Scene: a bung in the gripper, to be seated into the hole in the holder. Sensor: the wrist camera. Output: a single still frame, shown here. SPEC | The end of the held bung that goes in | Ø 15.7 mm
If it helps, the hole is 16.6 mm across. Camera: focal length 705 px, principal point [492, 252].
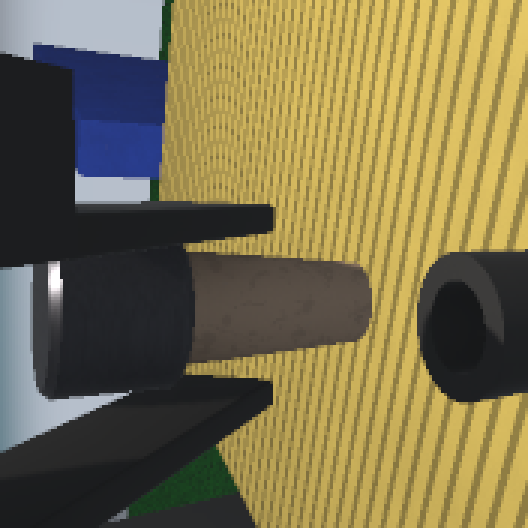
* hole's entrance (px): [456, 327]
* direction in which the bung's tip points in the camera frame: [0.78, 0.01, 0.62]
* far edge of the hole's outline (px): [431, 328]

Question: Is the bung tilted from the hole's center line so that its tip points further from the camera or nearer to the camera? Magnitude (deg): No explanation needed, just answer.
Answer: further, 0.6°
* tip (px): [353, 301]

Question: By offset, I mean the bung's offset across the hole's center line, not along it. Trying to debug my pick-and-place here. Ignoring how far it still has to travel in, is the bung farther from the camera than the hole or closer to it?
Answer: Farther

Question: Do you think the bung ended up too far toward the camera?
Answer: No
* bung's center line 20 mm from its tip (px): [229, 306]
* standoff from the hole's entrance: 17.4 mm
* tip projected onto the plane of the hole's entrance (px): [441, 295]
